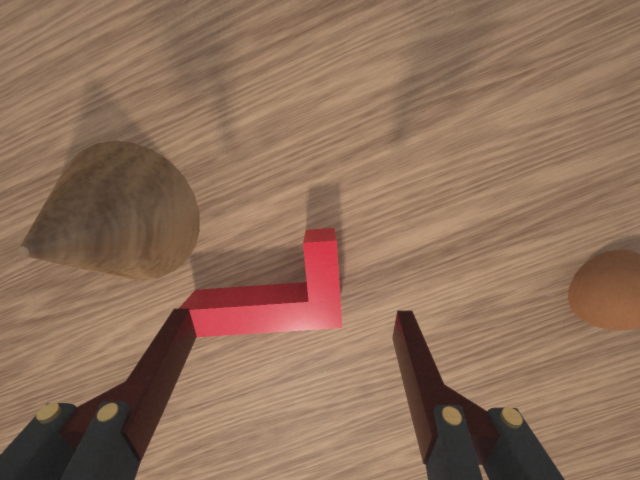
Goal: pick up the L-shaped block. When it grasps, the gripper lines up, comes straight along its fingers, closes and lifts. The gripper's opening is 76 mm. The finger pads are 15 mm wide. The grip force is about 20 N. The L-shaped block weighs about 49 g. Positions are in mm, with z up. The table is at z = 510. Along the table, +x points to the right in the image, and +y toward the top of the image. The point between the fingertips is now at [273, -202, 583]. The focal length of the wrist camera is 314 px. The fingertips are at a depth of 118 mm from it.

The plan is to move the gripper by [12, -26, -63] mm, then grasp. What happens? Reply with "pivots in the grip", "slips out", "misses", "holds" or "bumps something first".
bumps something first

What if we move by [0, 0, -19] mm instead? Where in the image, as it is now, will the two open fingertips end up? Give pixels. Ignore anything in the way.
[210, 299] and [384, 301]

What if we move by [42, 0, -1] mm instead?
[304, 321] and [503, 323]

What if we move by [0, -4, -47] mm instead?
[229, 282] and [374, 284]

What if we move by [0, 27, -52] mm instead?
[227, 222] and [375, 224]
